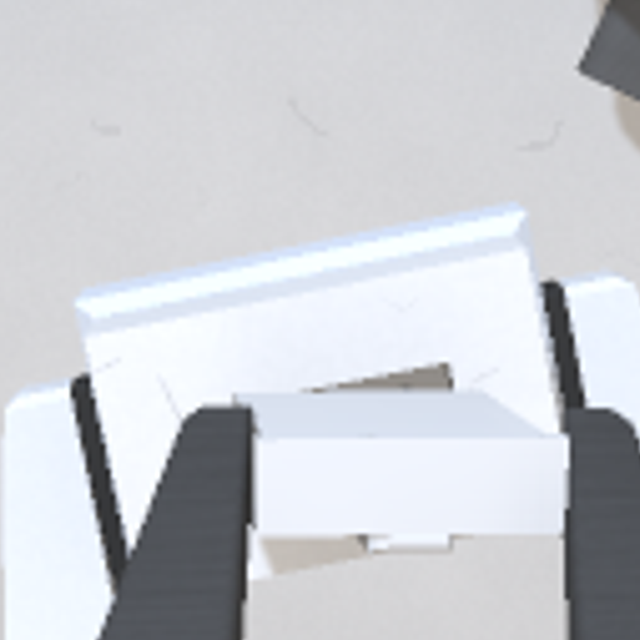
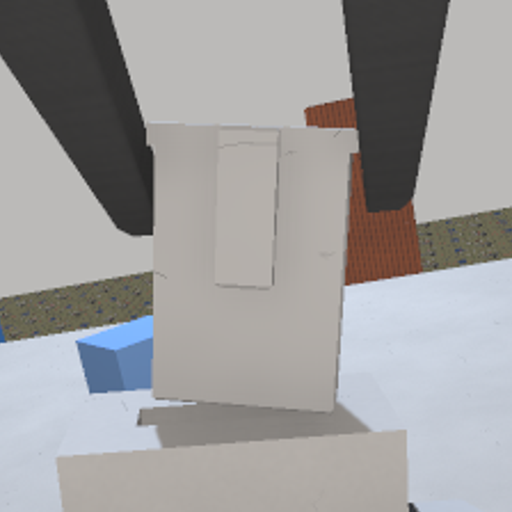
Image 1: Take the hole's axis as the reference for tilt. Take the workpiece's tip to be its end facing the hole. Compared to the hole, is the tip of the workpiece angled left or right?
Left.
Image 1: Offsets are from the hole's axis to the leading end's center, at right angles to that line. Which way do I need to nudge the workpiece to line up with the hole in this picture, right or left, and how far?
Left, 1.9 mm
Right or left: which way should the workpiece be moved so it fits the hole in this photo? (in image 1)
left
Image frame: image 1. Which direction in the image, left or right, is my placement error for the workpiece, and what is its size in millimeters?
Right, 1.9 mm
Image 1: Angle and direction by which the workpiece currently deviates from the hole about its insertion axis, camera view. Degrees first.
12° clockwise
